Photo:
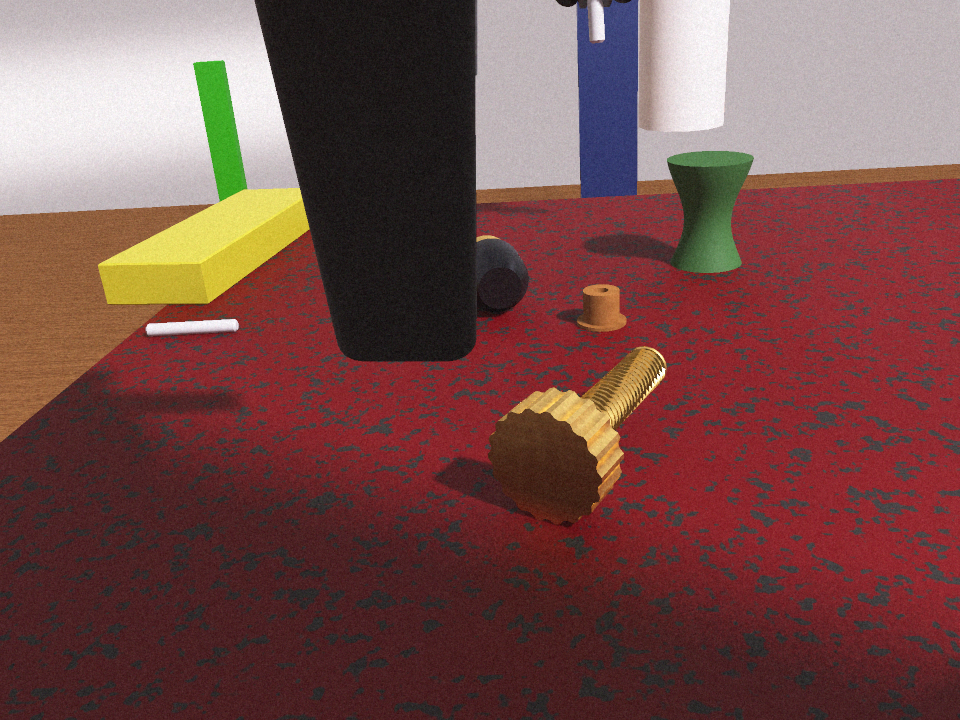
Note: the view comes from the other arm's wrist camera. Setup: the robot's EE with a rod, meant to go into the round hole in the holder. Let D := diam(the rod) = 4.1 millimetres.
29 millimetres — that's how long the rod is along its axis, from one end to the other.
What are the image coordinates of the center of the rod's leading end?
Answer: (597, 42)

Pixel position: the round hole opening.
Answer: (601, 290)

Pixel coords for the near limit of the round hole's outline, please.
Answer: (601, 292)

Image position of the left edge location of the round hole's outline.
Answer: (593, 290)

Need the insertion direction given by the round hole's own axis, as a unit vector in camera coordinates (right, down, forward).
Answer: [0.07, 0.92, 0.40]

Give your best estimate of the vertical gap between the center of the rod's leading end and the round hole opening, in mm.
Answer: 69.0

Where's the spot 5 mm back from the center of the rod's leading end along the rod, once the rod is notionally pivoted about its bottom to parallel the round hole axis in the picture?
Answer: (597, 22)

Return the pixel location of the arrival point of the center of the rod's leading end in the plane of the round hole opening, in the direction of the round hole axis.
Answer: (600, 290)

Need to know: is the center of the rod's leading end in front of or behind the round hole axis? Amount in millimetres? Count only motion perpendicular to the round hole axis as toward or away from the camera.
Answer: 0.6 mm in front

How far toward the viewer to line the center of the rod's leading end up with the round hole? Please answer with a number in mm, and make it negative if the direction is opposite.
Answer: -0.6
